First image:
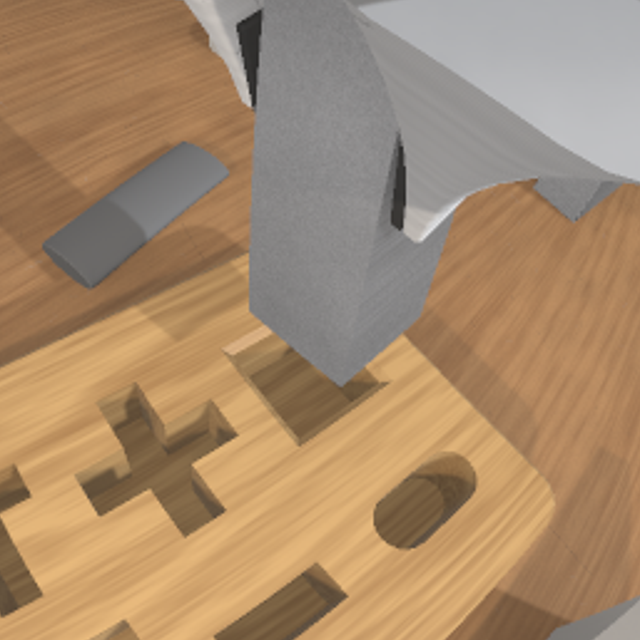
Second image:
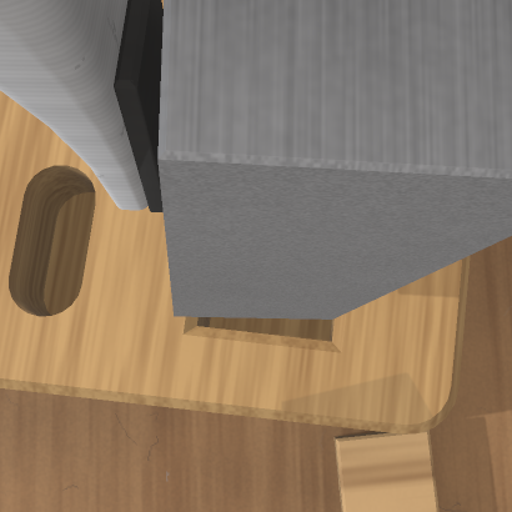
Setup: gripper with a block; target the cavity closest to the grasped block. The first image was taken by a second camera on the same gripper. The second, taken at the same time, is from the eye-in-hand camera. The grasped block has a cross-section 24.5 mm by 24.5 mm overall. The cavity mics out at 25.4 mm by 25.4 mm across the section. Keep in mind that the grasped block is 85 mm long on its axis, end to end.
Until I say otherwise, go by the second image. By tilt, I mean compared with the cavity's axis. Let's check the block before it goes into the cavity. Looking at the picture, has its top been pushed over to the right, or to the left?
Right
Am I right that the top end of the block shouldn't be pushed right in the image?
Yes
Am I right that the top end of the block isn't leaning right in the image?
No
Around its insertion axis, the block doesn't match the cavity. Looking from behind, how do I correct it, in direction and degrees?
Clockwise by 6°
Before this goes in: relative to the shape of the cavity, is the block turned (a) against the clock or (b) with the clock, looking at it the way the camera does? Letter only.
a
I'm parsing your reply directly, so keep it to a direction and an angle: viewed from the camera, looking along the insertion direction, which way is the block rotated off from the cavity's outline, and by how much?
counterclockwise 6°
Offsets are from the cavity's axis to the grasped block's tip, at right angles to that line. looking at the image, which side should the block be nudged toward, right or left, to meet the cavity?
right
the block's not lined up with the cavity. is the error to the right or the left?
to the left
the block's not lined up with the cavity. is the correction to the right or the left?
to the right
